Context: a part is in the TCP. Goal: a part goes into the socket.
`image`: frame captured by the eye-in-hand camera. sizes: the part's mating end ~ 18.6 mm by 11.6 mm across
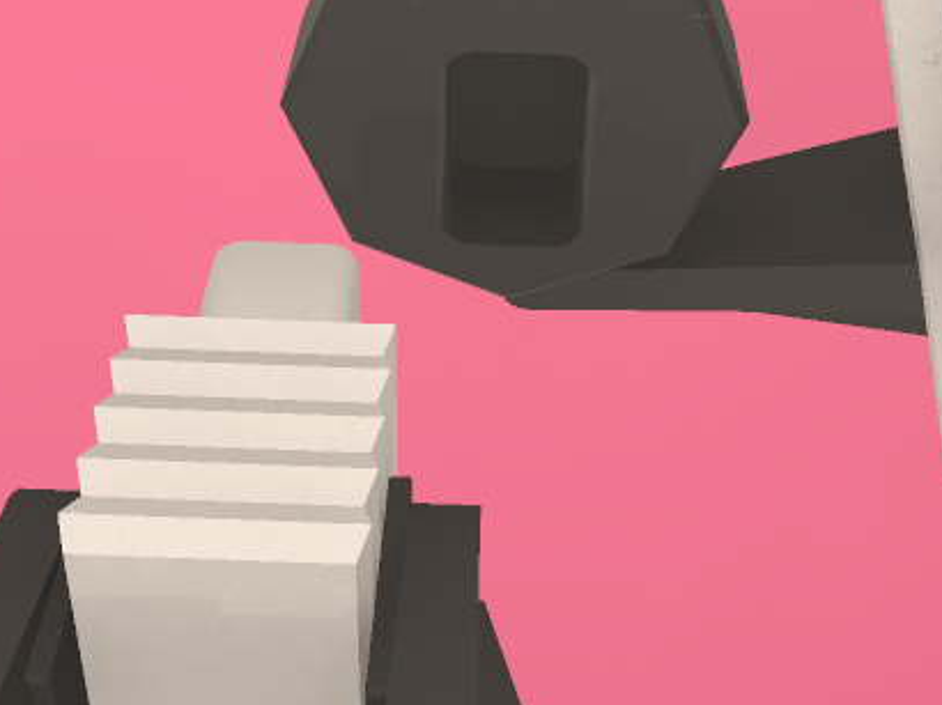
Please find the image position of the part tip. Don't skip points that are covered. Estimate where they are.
[292, 328]

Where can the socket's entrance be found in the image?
[514, 153]

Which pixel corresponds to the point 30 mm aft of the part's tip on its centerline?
[235, 612]

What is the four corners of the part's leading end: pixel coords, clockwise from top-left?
[217, 240], [356, 245], [360, 411], [232, 406]

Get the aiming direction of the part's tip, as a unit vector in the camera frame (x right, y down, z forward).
[0.02, -0.57, 0.82]

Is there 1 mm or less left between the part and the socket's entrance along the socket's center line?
no

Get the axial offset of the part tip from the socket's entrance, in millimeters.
22.4 mm

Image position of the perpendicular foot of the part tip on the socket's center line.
[509, 303]

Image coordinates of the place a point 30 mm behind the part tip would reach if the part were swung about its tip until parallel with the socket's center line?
[234, 608]

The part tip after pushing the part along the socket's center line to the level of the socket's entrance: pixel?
[322, 177]

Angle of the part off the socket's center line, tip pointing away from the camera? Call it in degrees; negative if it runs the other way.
-1

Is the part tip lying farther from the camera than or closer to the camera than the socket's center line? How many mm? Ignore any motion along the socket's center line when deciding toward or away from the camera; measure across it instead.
farther, 5.3 mm

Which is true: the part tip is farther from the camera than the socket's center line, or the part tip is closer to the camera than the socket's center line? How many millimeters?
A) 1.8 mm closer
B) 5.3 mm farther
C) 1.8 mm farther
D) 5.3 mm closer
B

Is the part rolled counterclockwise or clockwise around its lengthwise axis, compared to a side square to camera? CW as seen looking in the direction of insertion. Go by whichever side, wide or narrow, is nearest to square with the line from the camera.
counterclockwise
